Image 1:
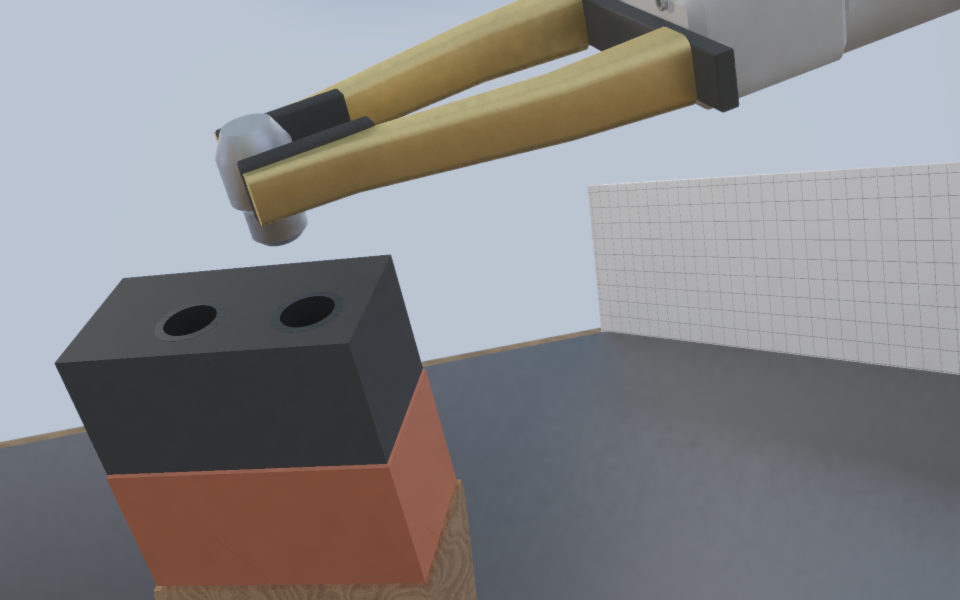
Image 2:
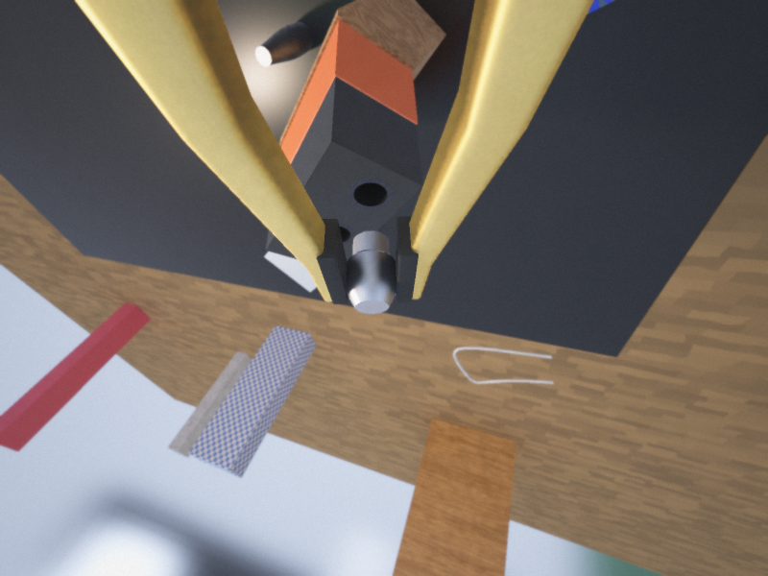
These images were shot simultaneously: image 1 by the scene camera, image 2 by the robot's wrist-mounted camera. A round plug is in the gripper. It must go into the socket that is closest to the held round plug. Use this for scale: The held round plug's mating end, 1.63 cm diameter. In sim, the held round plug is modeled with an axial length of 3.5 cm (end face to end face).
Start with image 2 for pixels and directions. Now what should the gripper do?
It's lined up and straight, so guide it straight in.
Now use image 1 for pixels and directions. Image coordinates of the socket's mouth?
(307, 311)
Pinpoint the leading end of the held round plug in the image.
(282, 236)
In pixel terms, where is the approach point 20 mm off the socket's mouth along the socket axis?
(287, 252)
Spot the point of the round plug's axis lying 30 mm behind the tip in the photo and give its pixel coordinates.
(250, 139)
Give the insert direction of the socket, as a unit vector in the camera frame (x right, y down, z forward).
[0.20, 0.84, 0.51]
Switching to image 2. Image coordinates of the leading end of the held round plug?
(371, 237)
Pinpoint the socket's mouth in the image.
(370, 194)
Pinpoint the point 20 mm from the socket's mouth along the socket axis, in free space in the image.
(370, 228)
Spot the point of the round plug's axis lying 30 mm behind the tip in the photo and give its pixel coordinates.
(371, 297)
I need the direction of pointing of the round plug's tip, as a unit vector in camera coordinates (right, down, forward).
[-0.03, -0.89, 0.45]
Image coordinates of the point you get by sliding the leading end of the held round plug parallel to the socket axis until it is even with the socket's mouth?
(370, 194)
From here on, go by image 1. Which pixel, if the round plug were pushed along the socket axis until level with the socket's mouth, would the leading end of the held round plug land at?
(307, 311)
